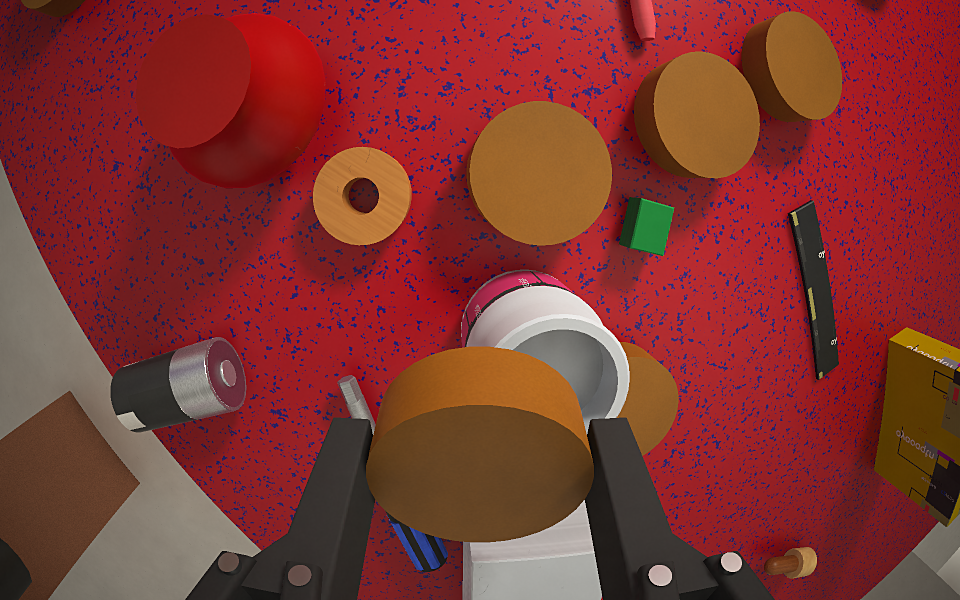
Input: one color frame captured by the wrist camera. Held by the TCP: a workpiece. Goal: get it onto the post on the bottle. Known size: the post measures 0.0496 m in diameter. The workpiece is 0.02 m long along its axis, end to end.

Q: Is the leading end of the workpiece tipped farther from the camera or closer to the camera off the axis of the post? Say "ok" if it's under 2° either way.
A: closer
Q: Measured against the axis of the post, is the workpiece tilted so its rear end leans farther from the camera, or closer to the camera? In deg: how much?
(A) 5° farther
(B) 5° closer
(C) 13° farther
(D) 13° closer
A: C
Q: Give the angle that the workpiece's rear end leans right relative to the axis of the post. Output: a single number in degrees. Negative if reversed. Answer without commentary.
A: -10
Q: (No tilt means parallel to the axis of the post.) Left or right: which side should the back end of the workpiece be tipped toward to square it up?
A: Right
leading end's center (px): [479, 427]
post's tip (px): [557, 391]
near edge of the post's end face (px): [534, 323]
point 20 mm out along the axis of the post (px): [574, 422]
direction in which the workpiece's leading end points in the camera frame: [0.00, -0.50, 0.87]
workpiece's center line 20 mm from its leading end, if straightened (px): [487, 469]
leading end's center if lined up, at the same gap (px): [571, 417]
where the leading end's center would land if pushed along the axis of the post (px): [474, 398]
